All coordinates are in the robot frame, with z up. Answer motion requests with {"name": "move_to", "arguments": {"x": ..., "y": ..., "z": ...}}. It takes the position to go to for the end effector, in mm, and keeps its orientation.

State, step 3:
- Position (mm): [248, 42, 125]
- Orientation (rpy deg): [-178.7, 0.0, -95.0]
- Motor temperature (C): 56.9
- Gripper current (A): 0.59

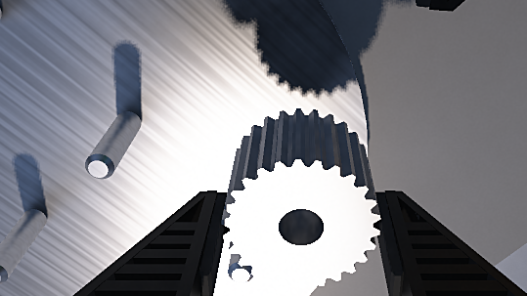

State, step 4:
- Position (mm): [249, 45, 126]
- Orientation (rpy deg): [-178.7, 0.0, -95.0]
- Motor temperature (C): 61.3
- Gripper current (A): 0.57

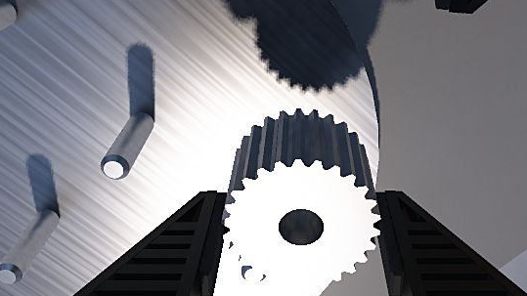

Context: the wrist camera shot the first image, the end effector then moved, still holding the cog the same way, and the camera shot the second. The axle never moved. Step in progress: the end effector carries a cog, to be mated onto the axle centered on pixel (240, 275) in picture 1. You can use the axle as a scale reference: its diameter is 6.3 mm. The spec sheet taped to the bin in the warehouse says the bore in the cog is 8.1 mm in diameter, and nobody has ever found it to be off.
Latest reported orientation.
[-178.7, 0.0, -95.0]
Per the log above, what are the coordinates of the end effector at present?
[249, 45, 126]
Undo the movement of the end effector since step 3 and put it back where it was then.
{"name": "move_to", "arguments": {"x": 248, "y": 42, "z": 125}}
